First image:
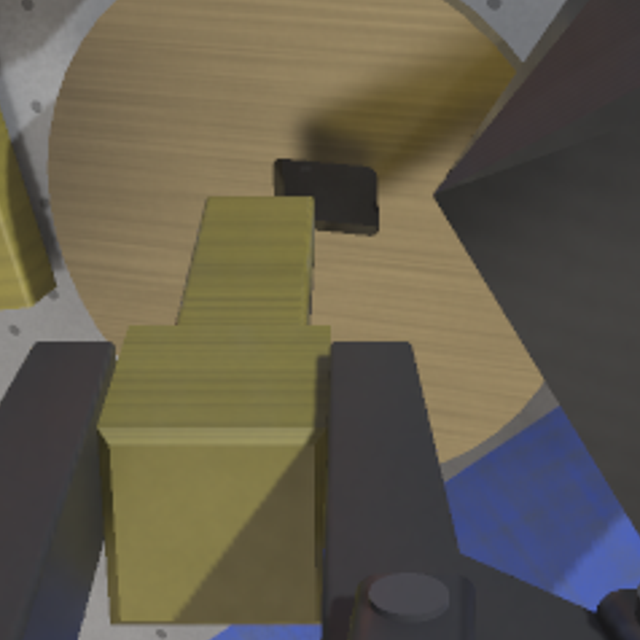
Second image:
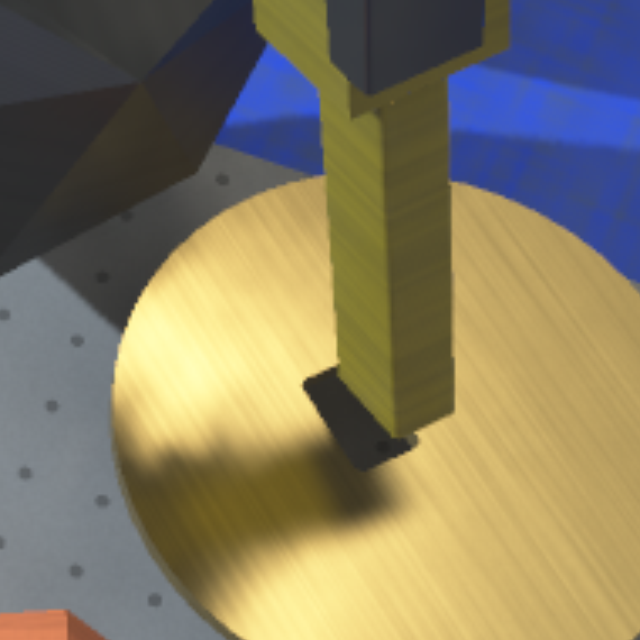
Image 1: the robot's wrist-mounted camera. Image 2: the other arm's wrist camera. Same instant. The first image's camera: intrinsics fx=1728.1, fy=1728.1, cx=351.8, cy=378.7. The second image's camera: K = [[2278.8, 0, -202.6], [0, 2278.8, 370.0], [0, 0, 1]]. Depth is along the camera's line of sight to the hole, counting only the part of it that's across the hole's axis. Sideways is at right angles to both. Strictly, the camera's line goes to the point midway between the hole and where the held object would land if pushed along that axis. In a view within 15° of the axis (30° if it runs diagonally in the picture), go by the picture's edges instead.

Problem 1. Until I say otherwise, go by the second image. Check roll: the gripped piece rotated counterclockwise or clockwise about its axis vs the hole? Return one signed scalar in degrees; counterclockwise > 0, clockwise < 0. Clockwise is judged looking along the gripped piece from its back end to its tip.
-1.8
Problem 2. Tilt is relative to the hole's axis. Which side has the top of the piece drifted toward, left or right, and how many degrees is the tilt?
Left, 19.3°
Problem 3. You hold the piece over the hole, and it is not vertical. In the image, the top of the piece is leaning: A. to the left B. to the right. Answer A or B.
A
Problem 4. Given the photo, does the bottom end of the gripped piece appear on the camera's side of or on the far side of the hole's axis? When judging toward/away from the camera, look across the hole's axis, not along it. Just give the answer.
Camera's side
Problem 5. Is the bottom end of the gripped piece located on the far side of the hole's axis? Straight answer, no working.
No
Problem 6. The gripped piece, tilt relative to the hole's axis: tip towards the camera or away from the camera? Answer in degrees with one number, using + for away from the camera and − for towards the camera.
-9.0
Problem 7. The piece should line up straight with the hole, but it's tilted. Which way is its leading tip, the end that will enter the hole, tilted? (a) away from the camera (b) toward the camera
b
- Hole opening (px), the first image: (325, 197)
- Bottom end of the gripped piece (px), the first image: (260, 228)
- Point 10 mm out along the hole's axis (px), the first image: (293, 229)
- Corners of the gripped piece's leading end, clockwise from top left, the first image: (205, 195), (314, 195), (314, 260), (207, 260)
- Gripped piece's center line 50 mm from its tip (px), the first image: (232, 416)
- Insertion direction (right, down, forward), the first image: [0.35, -0.45, 0.82]
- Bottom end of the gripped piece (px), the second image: (396, 392)
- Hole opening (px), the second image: (360, 413)
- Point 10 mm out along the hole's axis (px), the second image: (379, 374)
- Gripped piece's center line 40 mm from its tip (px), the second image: (383, 118)
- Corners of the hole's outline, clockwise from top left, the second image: (297, 382), (361, 353), (423, 444), (358, 474)
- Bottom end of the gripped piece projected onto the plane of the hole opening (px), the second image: (372, 437)
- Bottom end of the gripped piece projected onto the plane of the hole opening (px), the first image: (299, 191)
